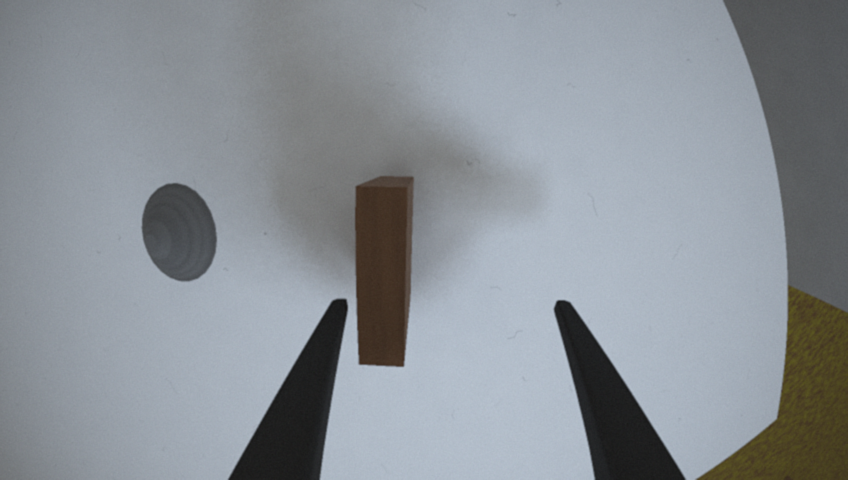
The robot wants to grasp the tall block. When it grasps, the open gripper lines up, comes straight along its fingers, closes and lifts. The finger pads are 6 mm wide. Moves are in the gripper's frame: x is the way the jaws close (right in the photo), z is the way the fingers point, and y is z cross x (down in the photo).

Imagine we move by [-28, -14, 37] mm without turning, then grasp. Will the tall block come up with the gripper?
Yes.

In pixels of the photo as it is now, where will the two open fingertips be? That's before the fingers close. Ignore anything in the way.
[289, 205] and [466, 206]

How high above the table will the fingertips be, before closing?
64 mm
